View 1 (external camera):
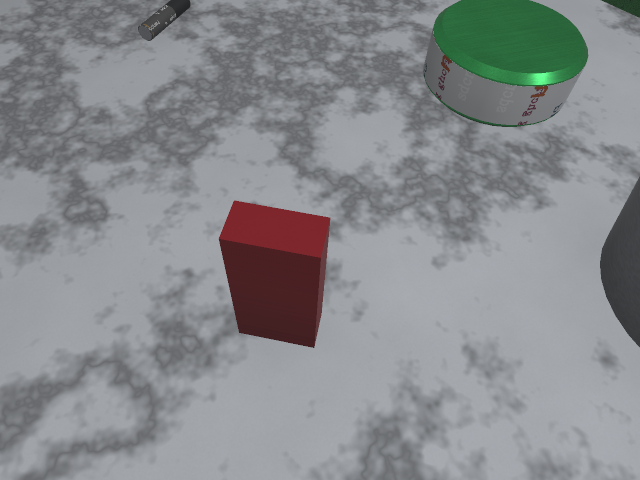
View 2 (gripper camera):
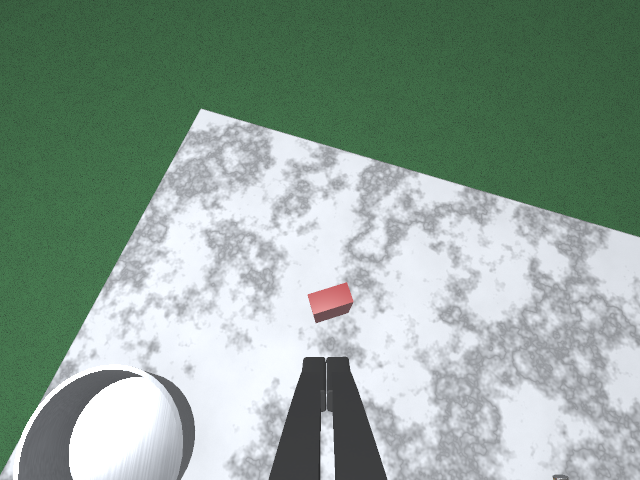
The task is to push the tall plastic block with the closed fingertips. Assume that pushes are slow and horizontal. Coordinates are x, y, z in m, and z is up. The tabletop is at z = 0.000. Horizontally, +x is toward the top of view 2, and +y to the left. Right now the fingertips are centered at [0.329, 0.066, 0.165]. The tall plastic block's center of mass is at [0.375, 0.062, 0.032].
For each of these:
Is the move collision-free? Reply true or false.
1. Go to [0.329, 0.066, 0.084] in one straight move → true
